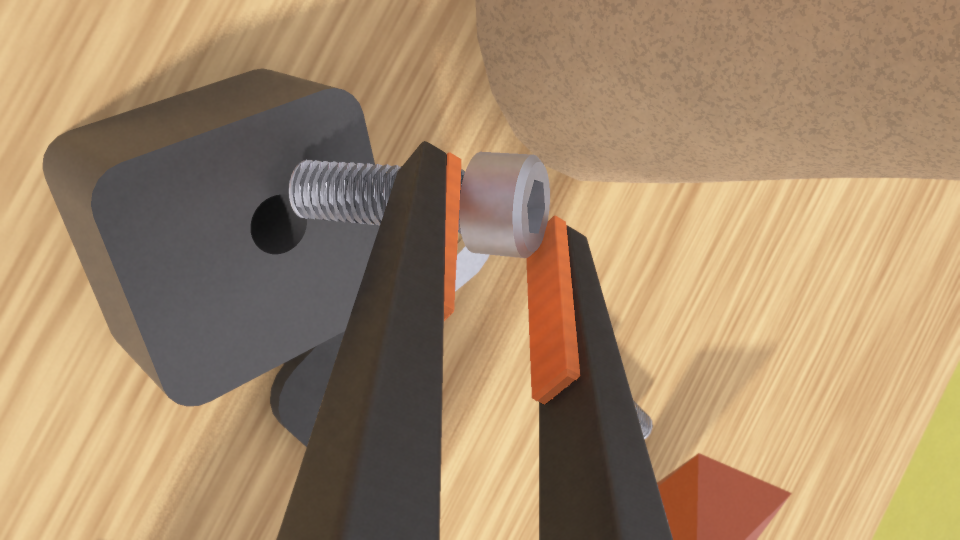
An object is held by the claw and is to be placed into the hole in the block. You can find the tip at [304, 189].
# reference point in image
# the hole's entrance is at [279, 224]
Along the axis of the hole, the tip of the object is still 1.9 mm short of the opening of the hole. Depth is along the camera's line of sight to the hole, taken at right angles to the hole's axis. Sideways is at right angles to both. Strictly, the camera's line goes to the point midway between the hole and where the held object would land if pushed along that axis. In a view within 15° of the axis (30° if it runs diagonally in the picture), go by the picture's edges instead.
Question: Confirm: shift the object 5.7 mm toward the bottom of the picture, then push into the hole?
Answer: Not yet. Swing the object's tail end 19° toward the bottom of the picture and 24° to the near side, pivoting on its tip. Then make that move, and push it straight in.

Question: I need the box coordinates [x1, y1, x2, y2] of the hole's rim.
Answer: [250, 194, 306, 254]

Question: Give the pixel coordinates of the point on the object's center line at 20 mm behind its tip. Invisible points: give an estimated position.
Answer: [442, 199]

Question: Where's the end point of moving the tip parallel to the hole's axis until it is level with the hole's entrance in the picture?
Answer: [297, 185]
